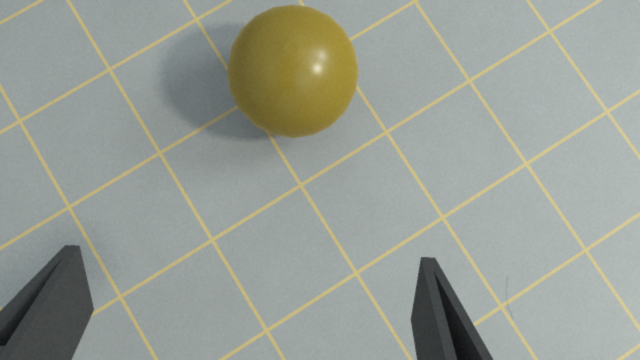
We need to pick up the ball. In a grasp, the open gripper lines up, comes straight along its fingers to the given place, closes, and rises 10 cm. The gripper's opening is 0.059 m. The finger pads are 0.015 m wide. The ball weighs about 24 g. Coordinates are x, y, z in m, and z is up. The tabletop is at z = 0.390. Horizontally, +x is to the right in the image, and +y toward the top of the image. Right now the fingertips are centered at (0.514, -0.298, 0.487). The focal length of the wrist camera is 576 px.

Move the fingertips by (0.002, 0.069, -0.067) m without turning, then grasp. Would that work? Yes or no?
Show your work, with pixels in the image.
Open fingertips: (188, 49) and (376, 56)
Their height above the table: 0.030 m
Way in: clear.
The fingers overlap it by 0.017 m from their tips.
Width at the pads: 0.040 m
Once gripped, the pads press on it about 15° from head-on.
Weight: about 24 g
Center of mass: (293, 72)
The pads can hold that.
Answer: Yes
